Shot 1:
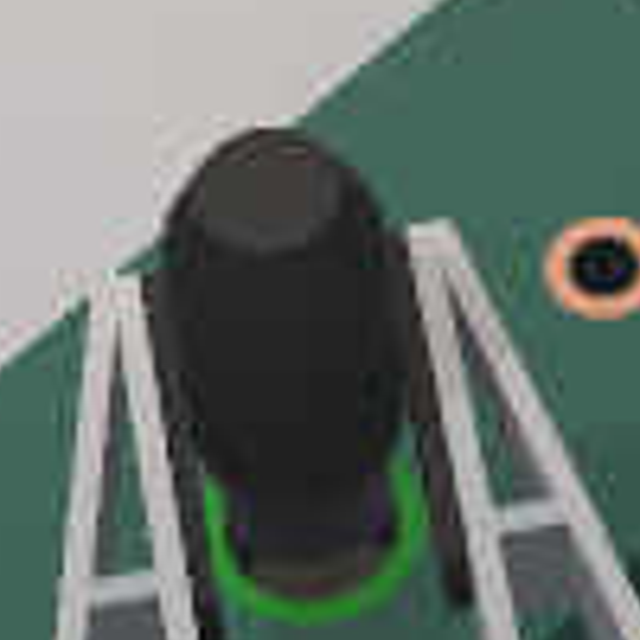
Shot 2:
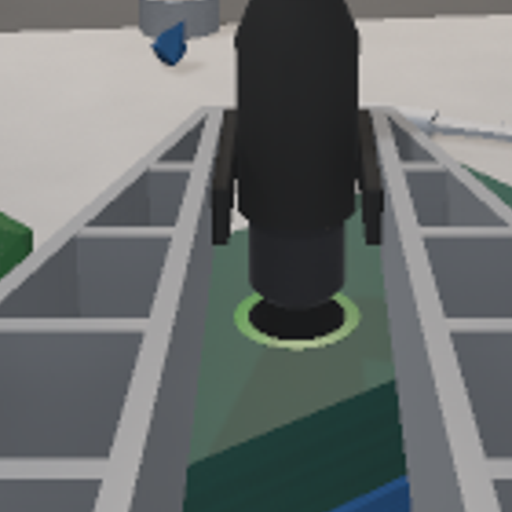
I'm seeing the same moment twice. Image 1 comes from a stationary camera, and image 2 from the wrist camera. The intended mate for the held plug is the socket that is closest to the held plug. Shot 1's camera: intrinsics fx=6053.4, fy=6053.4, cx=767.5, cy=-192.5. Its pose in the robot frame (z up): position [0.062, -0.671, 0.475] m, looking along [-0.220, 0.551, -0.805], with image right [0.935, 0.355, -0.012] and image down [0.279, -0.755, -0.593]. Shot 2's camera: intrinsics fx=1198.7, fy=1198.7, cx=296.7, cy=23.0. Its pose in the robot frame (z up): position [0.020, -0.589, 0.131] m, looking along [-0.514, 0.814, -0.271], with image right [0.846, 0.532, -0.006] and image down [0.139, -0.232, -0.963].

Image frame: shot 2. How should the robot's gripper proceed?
It's lined up and straight, so slide it straight in.

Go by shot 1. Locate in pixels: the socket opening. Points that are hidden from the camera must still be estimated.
[312, 524]

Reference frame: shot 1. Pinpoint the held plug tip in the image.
[309, 501]

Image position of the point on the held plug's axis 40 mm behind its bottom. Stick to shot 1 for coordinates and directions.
[273, 236]

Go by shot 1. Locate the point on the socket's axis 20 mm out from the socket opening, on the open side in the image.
[293, 398]

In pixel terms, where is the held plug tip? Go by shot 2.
[297, 292]

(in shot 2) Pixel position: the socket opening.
[297, 315]

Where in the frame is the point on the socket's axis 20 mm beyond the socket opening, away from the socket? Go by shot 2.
[296, 190]

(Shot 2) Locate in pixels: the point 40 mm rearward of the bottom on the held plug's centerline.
[297, 31]

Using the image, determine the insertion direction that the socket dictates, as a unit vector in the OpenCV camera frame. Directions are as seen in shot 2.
[0.01, 0.96, 0.27]

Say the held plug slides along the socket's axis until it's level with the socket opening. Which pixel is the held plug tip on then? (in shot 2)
[297, 315]

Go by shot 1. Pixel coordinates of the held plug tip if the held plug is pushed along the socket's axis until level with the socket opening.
[312, 524]
